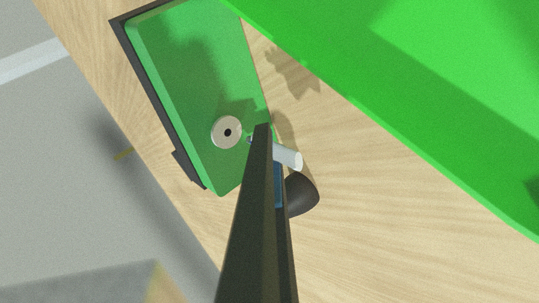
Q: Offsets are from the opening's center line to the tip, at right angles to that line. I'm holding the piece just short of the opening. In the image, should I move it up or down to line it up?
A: down
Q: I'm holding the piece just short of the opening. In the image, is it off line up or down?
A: up
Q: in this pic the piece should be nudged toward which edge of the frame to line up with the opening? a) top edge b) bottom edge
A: b
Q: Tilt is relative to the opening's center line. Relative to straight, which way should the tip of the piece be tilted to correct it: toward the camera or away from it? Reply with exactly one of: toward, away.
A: away
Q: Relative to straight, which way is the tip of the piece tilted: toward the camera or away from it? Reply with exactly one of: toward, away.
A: toward
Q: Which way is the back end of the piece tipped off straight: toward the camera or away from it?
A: The back end is tipped away from the camera.
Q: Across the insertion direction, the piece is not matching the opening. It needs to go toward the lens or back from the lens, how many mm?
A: Toward the lens, 3.1 mm.
